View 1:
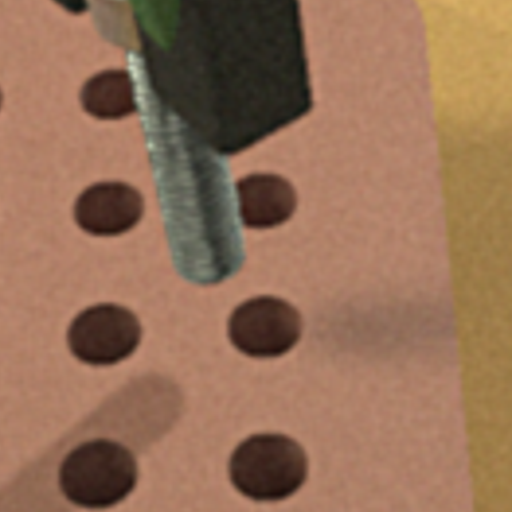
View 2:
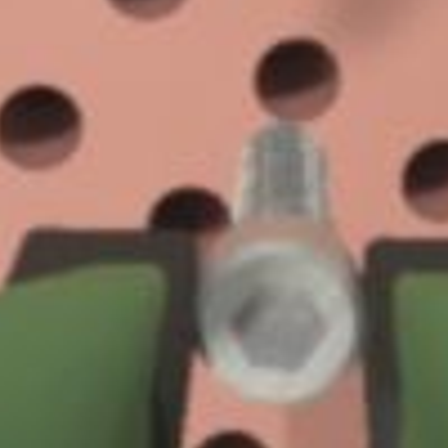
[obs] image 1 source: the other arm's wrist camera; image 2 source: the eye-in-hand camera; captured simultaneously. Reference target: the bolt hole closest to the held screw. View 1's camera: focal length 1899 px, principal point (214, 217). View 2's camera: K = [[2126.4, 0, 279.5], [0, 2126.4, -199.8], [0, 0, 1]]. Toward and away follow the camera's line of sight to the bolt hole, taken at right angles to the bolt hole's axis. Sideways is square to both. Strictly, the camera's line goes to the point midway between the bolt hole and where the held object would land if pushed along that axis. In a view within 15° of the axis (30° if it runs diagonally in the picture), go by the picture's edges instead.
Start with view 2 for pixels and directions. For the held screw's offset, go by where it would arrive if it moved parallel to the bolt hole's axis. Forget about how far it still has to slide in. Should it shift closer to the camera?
Yes
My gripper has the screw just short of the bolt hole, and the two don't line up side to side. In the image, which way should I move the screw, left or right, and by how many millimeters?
Right, 3.2 mm
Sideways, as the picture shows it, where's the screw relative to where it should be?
Too far left
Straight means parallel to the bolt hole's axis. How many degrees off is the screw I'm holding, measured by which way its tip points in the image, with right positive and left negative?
6.0°
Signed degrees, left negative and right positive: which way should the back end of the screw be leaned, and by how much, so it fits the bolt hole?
+6.0°
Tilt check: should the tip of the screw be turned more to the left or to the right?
left
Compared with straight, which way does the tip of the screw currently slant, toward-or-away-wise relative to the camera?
Away from the camera
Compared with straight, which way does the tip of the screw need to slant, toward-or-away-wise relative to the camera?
Toward the camera
